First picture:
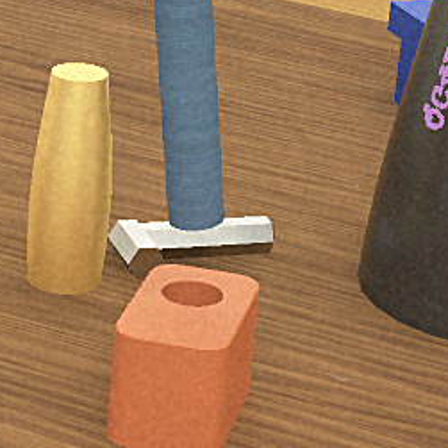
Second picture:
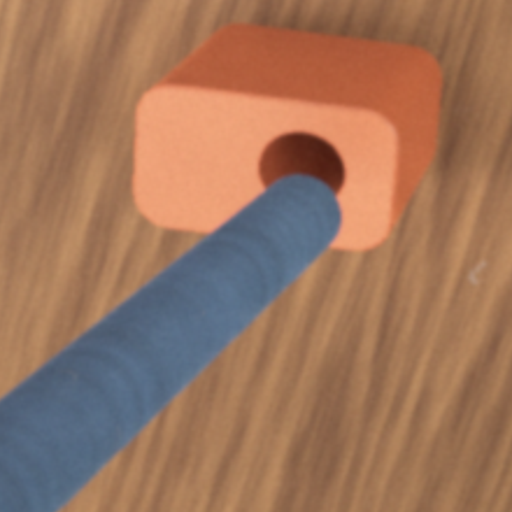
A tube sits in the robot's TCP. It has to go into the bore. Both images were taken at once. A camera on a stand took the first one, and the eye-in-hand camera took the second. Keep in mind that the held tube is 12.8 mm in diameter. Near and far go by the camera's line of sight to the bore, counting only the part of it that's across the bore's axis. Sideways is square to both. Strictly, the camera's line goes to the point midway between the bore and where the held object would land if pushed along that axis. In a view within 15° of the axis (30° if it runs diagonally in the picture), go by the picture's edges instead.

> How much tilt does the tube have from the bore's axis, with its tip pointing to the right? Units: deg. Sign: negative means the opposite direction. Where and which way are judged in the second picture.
8

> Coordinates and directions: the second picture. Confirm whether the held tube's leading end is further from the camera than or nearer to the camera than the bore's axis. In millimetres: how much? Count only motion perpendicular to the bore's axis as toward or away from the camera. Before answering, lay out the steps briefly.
The second picture: tip at (300, 215), bore at (302, 170)
The first picture: tip at (196, 218), bore at (192, 293)
Let g be the gap along the axis, d the offset away from the second picture's camera, and s the offset to the right in the second picture
s ≈ 3.9 mm
In the second picture it looks 5.3 mm out along the axis: 0.56 g + 0.83 d - 0.01 s = 5.3
In the first picture it looks 16.8 mm out along the axis: 0.91 g - 0.26 d + 0.31 s = 16.8
Solving: g = 15.9 mm, d = -4.3 mm
So: nearer, 4.3 mm

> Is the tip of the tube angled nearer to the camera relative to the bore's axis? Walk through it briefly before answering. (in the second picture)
If it were straight, the tube would be seen about 35° from end-on
It's seen about 32° from end-on
Its rear end leans 35 - 32 = 3° nearer to the camera, so its tip points further from the camera
So: no
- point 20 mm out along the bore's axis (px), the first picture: (200, 211)
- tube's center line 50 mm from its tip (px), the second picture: (106, 386)
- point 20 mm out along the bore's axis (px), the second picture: (252, 236)
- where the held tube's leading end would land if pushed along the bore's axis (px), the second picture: (336, 165)
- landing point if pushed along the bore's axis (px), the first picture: (190, 283)

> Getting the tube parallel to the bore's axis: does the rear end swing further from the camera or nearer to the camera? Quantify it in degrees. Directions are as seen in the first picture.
further, 3 degrees
